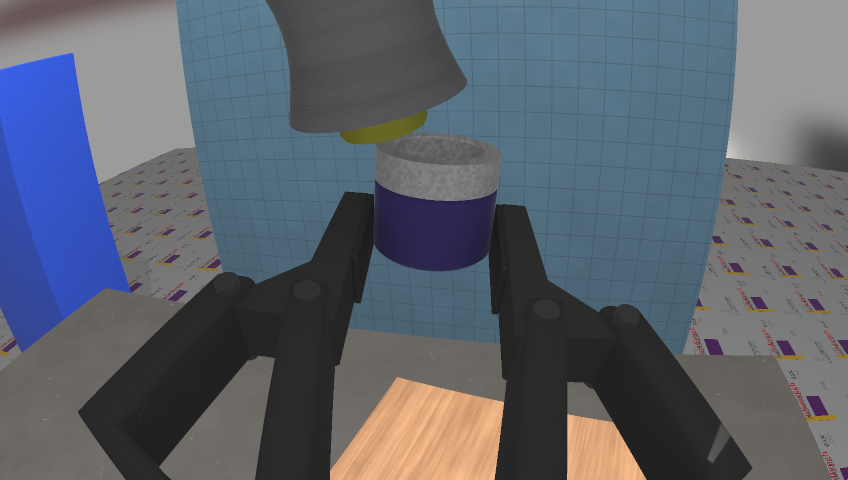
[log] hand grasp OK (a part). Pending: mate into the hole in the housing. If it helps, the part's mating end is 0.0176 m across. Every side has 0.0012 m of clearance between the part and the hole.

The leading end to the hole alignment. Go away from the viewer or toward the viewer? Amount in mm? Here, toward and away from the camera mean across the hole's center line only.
10 mm away

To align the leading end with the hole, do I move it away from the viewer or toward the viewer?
Away

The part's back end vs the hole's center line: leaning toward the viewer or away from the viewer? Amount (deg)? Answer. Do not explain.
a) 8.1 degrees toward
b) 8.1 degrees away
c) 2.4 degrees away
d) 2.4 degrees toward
a

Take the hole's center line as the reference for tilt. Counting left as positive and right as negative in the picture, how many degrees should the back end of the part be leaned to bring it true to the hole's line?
-15.0°

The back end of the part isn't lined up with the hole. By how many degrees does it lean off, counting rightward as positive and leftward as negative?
-15.0°

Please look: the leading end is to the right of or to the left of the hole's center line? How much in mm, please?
12 mm left

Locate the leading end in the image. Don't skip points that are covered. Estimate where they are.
(384, 126)

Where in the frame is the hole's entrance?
(439, 147)

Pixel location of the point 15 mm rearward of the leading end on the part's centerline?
(366, 53)

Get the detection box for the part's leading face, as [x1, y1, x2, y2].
[343, 111, 425, 144]

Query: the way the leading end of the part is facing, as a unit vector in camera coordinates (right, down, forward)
[0.19, 0.82, 0.54]

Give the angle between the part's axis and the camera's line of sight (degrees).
71.5

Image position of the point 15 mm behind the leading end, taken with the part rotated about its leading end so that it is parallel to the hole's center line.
(388, 50)

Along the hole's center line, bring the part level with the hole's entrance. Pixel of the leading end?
(383, 156)
